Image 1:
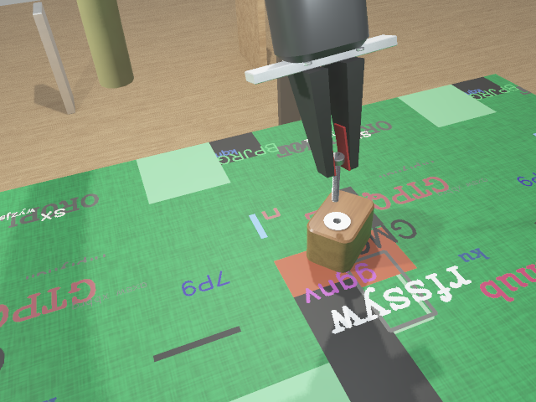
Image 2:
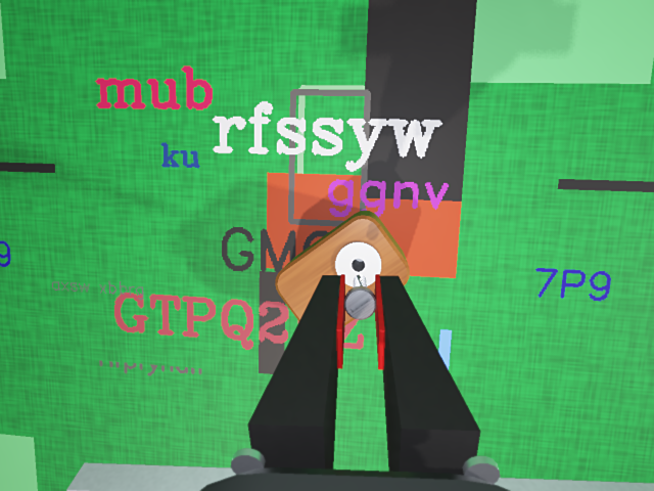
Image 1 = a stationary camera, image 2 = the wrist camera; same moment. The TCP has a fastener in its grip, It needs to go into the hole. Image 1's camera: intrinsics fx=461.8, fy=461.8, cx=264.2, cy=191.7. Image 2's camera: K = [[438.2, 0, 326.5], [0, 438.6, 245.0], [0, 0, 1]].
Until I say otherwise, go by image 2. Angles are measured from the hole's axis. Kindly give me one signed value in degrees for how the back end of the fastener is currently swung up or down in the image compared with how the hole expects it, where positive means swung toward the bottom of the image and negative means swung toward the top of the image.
-3°
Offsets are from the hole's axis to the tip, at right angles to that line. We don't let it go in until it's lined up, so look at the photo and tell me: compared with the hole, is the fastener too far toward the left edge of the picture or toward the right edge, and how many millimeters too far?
Toward the right edge, 1.3 mm
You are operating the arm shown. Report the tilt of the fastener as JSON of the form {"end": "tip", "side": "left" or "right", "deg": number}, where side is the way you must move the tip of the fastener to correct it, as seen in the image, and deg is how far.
{"end": "tip", "side": "right", "deg": 2}
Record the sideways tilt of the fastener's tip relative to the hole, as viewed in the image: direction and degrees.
Left, 2°
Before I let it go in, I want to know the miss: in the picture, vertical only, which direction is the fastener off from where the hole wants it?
Down
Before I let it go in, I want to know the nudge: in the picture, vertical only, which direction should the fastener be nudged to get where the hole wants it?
Up
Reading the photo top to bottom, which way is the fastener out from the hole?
Toward the bottom
